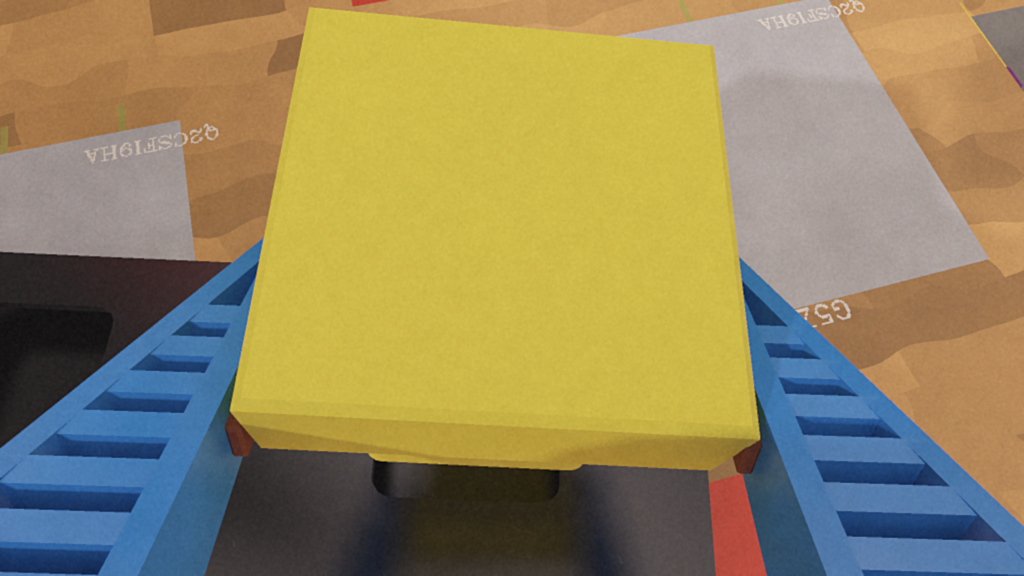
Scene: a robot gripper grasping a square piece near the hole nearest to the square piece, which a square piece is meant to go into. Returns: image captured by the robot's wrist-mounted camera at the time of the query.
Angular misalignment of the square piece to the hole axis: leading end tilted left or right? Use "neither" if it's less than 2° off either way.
Left

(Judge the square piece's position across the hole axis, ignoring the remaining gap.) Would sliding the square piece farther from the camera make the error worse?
No

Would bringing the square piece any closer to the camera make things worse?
Yes
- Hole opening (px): (470, 407)
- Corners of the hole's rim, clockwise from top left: (389, 319), (561, 327), (560, 504), (368, 496)
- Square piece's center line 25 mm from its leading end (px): (492, 296)
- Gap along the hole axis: 3.4 cm
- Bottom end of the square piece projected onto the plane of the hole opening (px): (482, 416)
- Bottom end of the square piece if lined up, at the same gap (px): (466, 348)
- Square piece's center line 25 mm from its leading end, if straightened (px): (480, 295)
